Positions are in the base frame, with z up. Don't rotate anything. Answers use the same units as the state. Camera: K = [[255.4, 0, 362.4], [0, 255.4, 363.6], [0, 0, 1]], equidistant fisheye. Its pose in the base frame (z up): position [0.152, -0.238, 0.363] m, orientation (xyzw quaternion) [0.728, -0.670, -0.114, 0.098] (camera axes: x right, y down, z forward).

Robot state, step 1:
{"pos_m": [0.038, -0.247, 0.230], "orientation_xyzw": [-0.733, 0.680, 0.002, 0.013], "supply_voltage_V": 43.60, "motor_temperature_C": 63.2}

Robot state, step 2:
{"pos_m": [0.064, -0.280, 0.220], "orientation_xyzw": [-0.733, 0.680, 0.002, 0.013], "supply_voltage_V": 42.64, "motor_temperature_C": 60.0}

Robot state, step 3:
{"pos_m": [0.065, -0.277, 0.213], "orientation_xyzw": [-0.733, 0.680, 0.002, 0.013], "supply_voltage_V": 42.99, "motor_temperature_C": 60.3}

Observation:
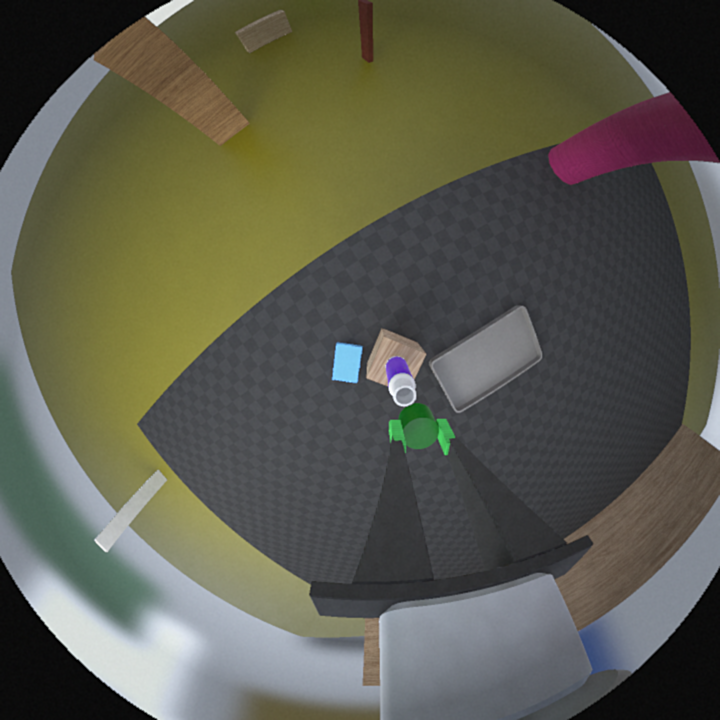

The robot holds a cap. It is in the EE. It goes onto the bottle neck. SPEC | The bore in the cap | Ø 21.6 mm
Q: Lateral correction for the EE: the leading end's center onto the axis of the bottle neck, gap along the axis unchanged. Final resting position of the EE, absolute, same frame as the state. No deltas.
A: [0.060, -0.276, 0.213]

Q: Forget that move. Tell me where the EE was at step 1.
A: [0.038, -0.247, 0.230]
